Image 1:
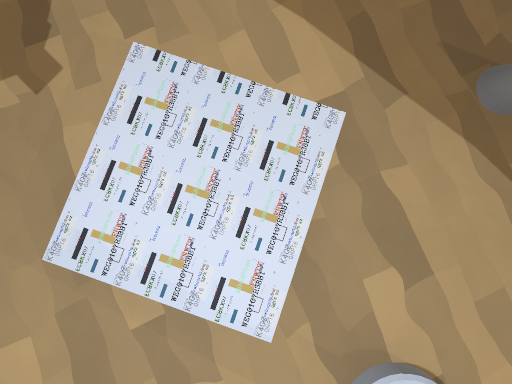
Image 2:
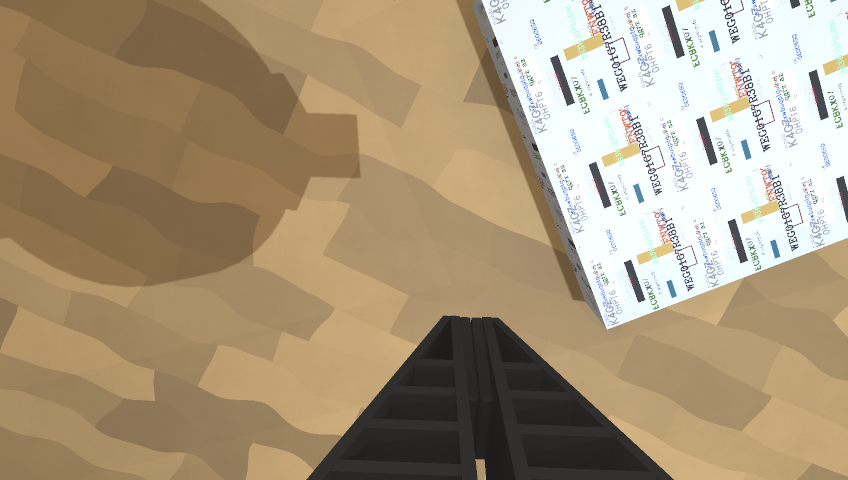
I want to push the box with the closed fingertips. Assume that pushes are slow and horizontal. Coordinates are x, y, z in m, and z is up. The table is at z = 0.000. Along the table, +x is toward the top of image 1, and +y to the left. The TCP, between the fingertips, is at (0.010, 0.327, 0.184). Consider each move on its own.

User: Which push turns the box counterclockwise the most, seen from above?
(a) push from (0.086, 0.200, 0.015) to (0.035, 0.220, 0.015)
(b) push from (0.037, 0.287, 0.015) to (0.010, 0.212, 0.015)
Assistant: (a)
